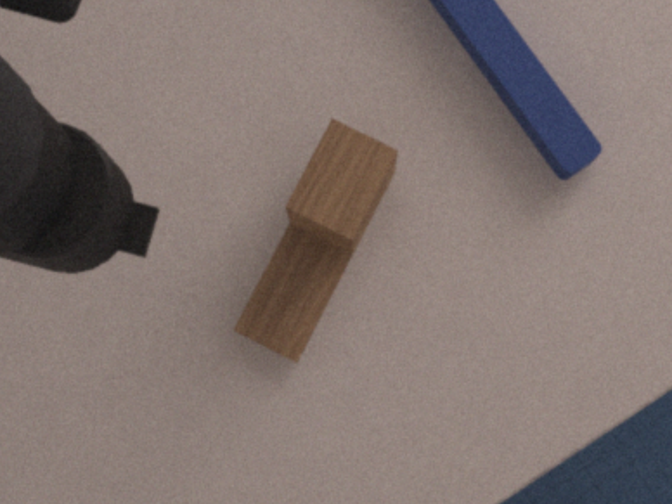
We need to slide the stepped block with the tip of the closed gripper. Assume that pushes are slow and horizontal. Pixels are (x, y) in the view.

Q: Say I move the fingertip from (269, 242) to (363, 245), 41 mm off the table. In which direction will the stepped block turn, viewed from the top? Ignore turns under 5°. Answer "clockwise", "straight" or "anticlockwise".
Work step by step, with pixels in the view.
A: In the view, it goes mostly right.
The center of mass is at (332, 209). Projected to the push's height, it's at (332, 204).
The push's line passes below the center of mass.
Pushing right, below the center of mass, turns it counterclockwise.
Answer: anticlockwise
